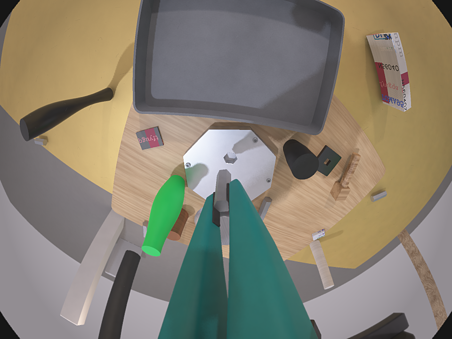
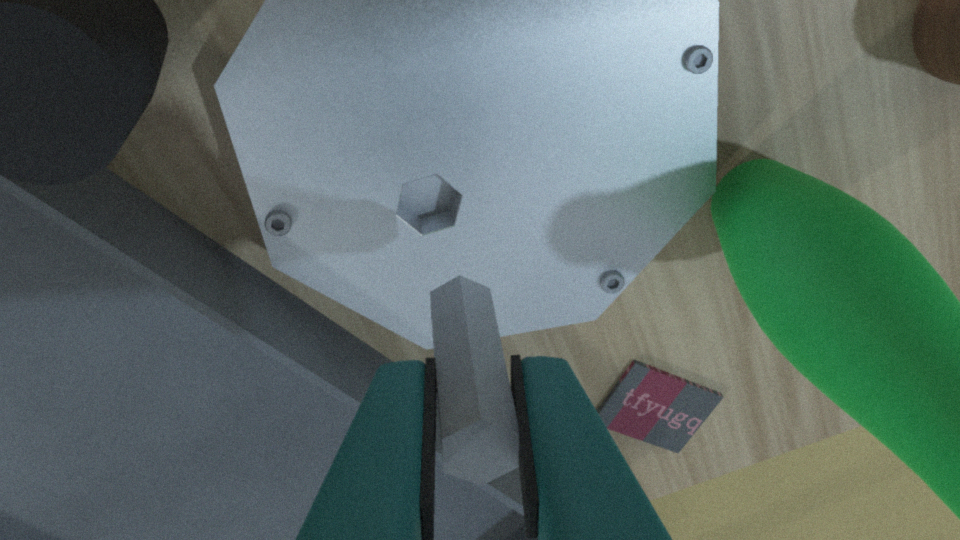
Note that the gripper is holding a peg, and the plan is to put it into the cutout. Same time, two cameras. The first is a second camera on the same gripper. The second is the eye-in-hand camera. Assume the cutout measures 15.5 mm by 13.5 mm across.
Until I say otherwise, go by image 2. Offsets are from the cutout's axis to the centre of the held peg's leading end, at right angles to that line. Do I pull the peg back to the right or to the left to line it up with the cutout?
left
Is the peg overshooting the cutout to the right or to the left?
right
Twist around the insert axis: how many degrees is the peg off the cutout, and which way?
15°, counterclockwise
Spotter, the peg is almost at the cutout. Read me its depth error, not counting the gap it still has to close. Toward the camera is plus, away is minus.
-5.2 mm
